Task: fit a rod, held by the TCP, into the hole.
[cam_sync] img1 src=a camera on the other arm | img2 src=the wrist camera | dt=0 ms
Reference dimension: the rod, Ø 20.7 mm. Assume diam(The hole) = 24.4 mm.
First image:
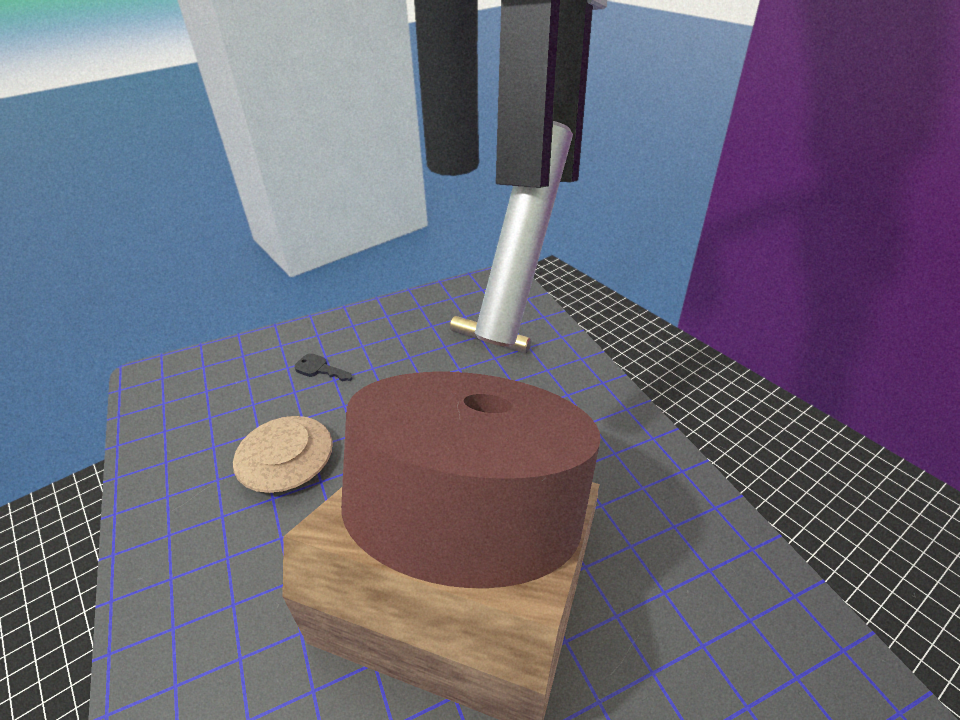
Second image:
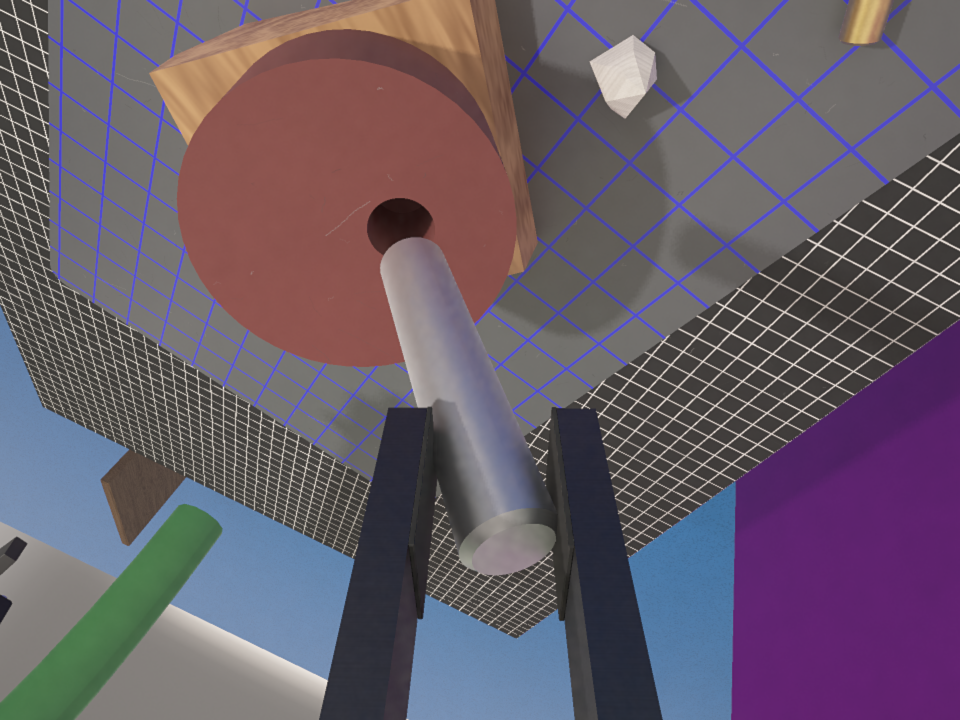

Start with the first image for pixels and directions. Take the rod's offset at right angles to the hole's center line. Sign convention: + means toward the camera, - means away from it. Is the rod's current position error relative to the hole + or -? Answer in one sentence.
The error is -.

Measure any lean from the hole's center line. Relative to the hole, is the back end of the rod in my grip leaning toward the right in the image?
Yes

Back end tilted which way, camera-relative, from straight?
Away from the camera.

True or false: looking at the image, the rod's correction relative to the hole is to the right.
True

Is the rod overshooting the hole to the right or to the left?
left
